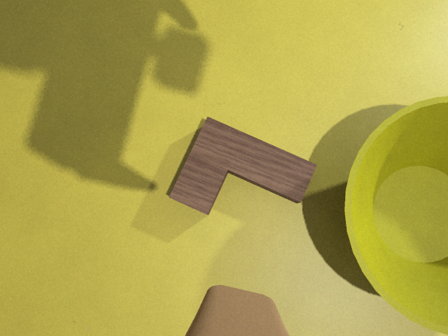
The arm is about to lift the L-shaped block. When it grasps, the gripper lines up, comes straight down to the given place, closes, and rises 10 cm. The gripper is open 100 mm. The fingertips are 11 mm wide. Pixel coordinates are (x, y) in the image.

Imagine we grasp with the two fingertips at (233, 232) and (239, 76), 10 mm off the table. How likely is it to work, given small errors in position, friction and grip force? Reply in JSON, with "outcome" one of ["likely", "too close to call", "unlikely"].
{"outcome": "likely"}
